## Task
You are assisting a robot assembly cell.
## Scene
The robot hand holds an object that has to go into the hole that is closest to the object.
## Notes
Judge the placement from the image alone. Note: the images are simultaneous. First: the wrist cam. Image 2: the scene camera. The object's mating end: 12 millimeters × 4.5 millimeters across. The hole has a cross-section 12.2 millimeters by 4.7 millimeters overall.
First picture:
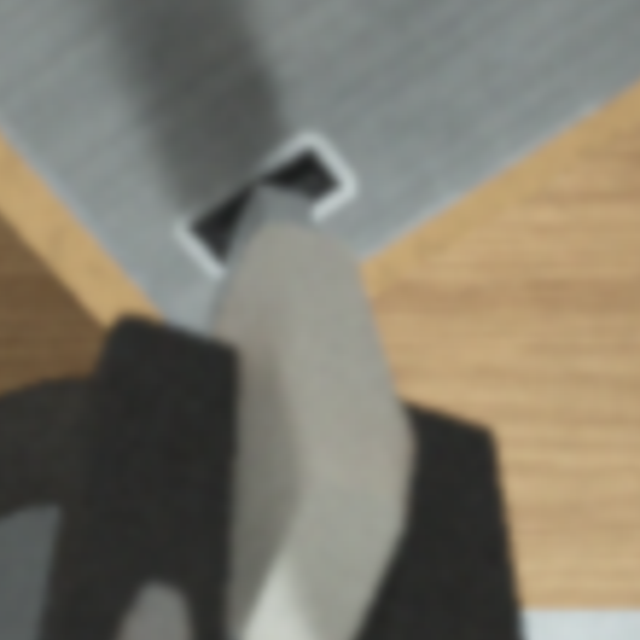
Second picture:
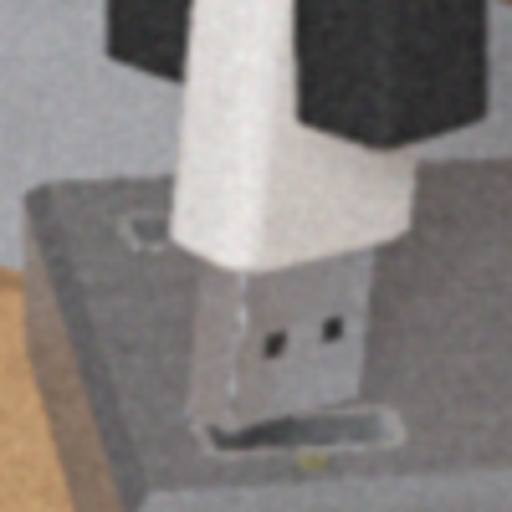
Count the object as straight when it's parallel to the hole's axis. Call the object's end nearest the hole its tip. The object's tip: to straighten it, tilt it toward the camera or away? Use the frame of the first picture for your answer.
Toward, by 3°.
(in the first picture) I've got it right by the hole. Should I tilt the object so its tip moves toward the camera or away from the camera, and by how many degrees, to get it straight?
Tip toward the camera, 3°
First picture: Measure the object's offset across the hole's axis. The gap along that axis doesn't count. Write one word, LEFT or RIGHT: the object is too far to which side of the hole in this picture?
LEFT
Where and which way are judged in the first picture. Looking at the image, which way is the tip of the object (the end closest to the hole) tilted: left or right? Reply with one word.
left
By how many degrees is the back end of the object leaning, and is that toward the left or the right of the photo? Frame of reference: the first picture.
4°, toward the right.
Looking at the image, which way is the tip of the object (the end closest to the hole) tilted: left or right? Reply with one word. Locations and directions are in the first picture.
left
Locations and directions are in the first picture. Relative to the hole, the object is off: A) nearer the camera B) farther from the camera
B
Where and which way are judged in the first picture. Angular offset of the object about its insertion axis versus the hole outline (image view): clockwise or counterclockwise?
counterclockwise
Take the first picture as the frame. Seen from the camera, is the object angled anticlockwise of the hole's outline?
Yes
